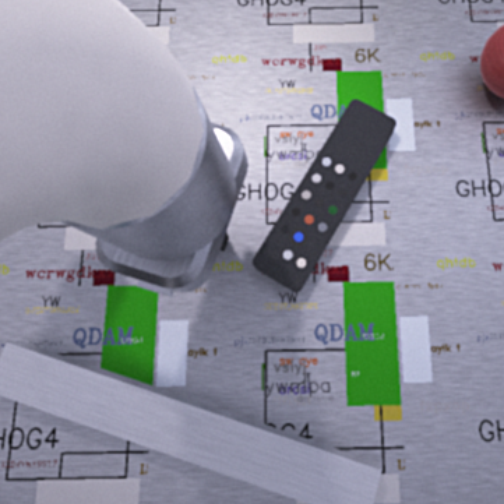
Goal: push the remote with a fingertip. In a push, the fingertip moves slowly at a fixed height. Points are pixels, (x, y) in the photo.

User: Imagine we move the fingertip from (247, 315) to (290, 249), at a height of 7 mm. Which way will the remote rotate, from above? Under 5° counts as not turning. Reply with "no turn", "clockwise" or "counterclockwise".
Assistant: no turn
